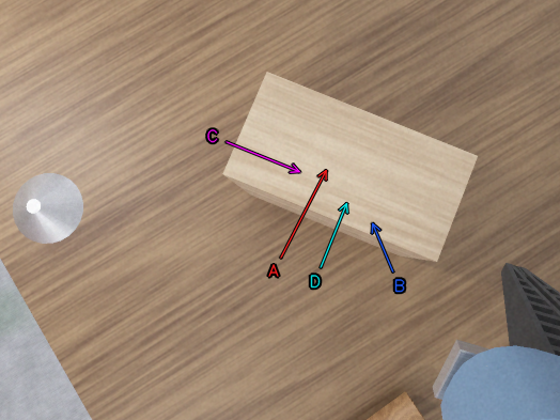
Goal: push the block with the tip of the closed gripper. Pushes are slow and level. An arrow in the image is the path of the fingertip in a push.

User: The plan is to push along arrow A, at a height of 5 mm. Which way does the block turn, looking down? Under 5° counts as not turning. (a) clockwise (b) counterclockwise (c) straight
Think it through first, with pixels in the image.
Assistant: The push goes from (280, 257) to (326, 170).
In the image, it goes mostly up.
The center of mass is at (344, 178). Projected to the push's height, it's at (340, 187).
The push's line passes left of the center of mass.
Pushing up, left of the center of mass, turns it clockwise.
Answer: a
